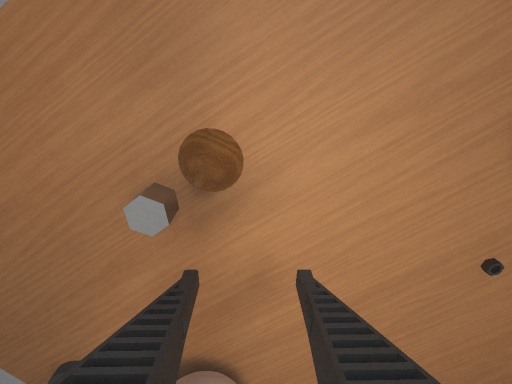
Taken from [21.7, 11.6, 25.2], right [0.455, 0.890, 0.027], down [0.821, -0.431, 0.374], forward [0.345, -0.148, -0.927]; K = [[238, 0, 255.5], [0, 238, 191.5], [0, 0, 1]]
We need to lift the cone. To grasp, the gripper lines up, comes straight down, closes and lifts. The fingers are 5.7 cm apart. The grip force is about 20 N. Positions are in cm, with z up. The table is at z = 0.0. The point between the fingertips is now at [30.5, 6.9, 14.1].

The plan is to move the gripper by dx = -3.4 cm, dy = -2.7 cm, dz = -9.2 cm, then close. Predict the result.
It slips out as the fingers close.

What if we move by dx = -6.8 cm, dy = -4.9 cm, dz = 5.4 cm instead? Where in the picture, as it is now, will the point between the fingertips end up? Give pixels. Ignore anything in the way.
[5, 308]

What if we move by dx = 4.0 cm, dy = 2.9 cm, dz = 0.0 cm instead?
[318, 304]

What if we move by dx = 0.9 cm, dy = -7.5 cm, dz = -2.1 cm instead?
[162, 305]

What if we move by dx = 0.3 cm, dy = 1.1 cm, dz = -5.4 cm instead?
[262, 226]

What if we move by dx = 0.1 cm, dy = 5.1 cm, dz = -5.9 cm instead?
[306, 200]

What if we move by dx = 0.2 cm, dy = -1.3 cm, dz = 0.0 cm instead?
[229, 288]

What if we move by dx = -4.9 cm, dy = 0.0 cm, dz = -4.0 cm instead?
[214, 184]

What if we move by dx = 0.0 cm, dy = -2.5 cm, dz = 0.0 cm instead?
[210, 293]
